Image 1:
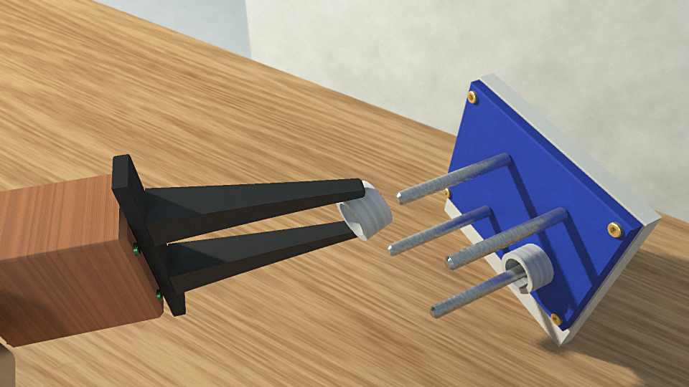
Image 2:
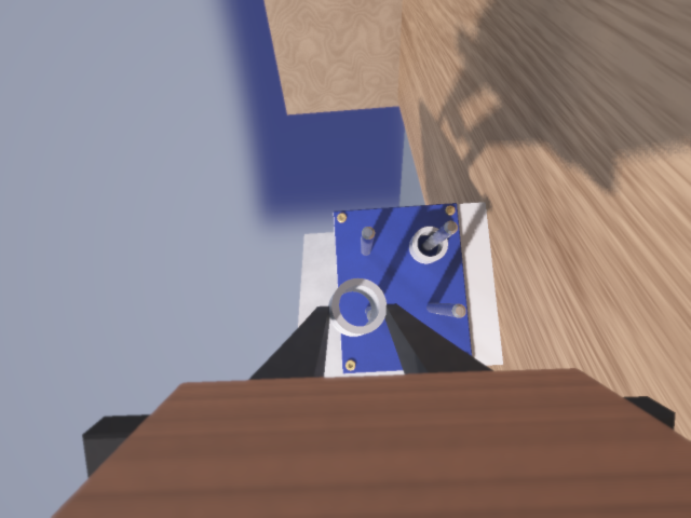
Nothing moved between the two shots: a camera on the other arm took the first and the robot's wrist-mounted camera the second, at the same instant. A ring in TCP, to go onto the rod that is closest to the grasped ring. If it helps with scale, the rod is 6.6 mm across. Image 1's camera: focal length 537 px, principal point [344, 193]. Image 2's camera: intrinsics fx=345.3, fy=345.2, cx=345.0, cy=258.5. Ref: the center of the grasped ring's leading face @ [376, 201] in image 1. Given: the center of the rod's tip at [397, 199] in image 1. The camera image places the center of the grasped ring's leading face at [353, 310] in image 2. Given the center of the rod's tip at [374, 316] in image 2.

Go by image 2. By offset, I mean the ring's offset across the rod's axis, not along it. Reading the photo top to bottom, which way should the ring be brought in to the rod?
Toward the bottom
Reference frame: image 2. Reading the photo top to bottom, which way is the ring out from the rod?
Toward the top
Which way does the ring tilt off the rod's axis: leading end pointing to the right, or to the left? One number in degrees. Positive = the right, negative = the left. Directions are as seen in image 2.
-11
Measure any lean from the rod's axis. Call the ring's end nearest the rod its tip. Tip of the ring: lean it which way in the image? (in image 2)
Right
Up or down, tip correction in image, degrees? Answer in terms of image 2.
Up 9°
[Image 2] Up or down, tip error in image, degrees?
Down 9°
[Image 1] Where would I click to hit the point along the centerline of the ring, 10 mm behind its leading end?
[358, 214]
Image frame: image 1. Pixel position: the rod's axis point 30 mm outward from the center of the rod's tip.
[339, 221]
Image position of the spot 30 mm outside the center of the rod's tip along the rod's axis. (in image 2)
[377, 319]
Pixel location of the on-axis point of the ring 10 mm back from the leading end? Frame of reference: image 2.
[357, 307]
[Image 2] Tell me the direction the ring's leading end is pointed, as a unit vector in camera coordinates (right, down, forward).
[-0.16, 0.27, 0.95]
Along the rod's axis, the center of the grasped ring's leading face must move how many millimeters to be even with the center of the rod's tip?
14.1 mm
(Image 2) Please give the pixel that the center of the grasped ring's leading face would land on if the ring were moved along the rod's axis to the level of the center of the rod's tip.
[353, 309]
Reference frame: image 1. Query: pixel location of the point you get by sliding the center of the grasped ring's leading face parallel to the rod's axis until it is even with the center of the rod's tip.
[403, 191]
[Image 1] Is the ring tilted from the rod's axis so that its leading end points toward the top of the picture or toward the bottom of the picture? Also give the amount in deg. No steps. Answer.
Up, 14 degrees
